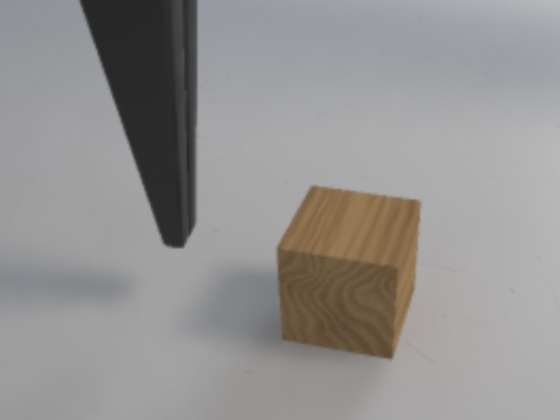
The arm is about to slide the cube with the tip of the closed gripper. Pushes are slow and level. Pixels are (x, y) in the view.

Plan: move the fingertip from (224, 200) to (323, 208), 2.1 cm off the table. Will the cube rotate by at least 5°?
Yes.
